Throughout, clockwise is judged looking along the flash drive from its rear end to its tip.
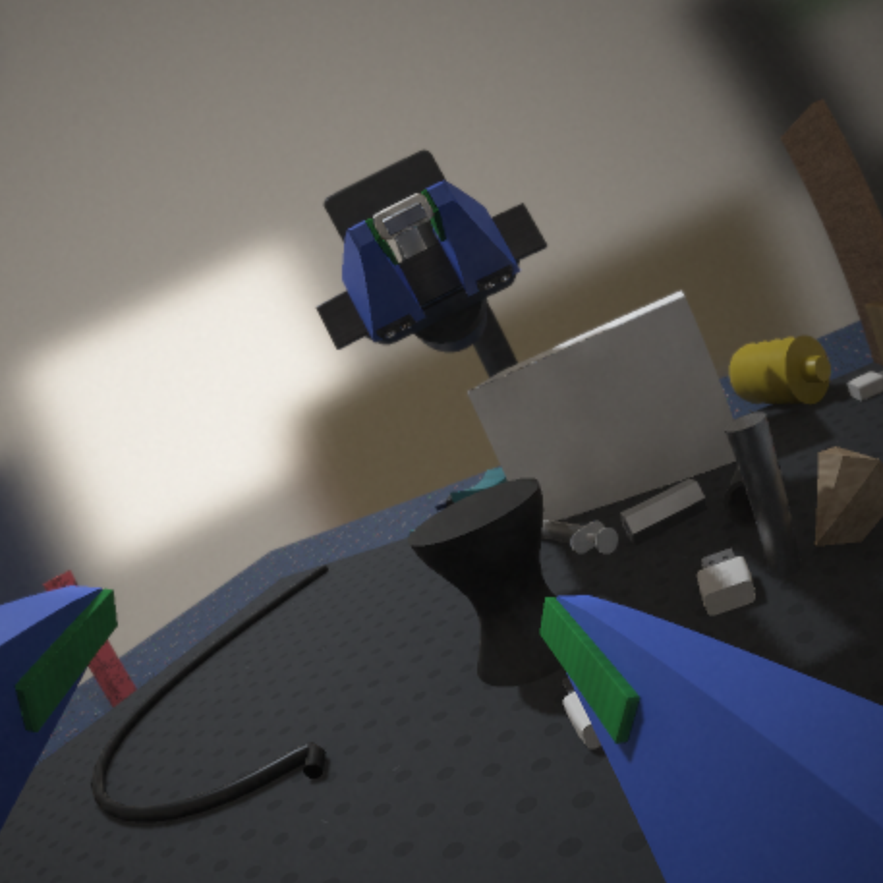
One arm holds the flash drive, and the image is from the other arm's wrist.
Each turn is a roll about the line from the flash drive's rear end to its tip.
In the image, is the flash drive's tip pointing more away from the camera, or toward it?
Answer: toward
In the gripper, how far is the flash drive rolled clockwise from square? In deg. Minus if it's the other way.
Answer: 0
